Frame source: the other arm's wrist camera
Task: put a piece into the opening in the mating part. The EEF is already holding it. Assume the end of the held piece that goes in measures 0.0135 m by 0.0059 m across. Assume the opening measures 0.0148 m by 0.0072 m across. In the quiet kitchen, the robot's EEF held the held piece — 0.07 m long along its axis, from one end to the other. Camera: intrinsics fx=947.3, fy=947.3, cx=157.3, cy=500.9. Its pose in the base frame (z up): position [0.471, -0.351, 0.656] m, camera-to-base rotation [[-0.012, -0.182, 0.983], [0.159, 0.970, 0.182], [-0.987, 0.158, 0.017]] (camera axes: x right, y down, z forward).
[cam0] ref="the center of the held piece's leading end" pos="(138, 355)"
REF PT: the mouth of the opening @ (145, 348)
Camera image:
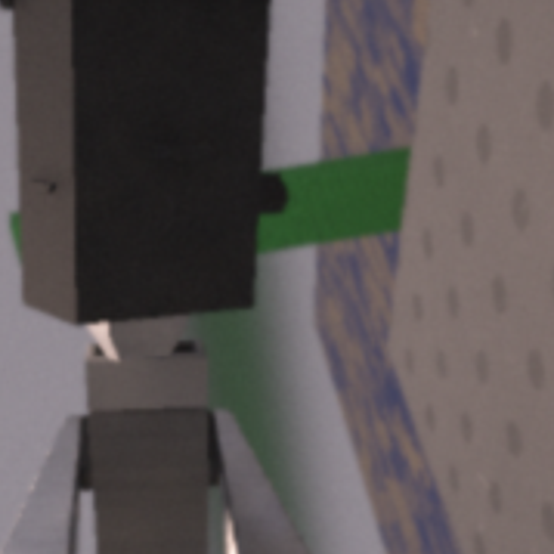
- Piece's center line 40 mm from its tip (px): (141, 59)
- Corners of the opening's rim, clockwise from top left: (99, 344), (190, 341), (193, 351), (97, 355)
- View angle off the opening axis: 77°
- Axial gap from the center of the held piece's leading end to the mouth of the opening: 1 mm
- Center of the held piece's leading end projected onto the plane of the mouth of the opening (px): (138, 362)
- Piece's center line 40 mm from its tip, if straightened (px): (126, 59)
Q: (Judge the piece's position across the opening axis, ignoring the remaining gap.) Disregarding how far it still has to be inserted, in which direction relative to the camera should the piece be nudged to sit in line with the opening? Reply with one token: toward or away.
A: away
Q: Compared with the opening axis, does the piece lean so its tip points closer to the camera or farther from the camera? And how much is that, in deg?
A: 0°
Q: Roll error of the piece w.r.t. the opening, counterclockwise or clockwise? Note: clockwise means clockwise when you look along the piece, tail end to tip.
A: Counterclockwise
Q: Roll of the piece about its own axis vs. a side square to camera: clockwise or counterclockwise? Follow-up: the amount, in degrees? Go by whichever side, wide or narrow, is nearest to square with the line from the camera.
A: Counterclockwise, 30°
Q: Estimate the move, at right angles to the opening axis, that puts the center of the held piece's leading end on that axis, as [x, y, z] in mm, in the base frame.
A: [9.3, -1.7, -1.3]
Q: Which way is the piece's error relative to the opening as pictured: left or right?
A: Left
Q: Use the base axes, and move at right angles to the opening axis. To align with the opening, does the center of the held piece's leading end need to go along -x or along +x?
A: +x
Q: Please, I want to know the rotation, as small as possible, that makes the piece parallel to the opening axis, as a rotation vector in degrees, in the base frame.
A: [-3, 1, 0]
